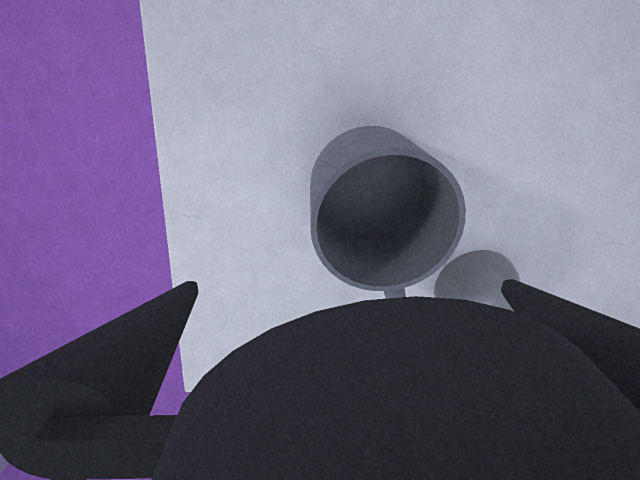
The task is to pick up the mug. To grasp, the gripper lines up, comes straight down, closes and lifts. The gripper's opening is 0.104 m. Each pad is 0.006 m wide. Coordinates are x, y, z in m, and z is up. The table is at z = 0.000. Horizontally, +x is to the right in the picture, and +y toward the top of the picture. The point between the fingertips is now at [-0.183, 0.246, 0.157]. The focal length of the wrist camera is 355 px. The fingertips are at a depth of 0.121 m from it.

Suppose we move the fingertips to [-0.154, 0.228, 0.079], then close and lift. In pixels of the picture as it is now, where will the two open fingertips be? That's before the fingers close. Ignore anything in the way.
[294, 235] and [478, 235]

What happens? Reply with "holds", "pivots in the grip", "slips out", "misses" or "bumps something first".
misses

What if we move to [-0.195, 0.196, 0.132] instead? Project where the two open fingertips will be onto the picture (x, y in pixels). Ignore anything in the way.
[204, 349] and [428, 347]

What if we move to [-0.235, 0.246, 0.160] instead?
[35, 294] and [353, 293]

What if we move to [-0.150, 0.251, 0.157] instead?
[295, 273] and [600, 272]

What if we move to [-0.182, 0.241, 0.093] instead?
[238, 226] and [442, 226]

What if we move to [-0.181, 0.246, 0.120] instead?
[226, 239] and [465, 239]

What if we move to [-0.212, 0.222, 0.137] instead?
[149, 310] and [399, 308]

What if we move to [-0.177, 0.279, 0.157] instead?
[203, 194] and [546, 195]

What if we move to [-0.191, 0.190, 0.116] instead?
[222, 337] and [425, 335]
